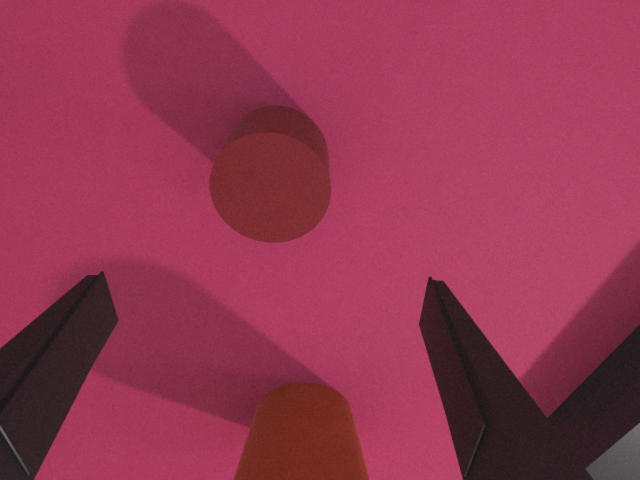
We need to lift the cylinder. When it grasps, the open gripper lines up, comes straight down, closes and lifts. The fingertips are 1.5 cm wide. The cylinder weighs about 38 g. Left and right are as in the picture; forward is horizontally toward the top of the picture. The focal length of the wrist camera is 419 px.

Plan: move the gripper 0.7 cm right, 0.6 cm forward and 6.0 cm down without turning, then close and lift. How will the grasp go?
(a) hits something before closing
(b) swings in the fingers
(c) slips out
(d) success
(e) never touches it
d

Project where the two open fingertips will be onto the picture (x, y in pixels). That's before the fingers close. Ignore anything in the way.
[197, 173] and [407, 178]

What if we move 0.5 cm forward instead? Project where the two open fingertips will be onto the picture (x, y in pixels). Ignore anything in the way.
[106, 280] and [426, 285]

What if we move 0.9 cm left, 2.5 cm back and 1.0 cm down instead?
[115, 343] and [372, 346]

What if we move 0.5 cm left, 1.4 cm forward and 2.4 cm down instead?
[115, 197] and [391, 202]

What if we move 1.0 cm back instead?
[122, 327] and [418, 331]

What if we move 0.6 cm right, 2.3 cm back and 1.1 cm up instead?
[142, 397] and [445, 400]

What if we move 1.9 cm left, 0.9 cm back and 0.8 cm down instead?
[61, 303] and [340, 307]

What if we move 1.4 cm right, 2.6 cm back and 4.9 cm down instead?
[222, 265] and [421, 268]
